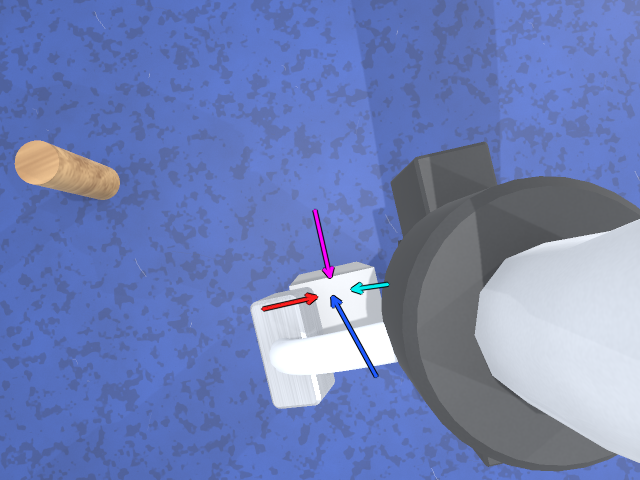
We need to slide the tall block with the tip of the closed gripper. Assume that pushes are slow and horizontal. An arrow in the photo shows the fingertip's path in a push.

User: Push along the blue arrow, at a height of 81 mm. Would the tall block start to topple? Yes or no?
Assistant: Yes
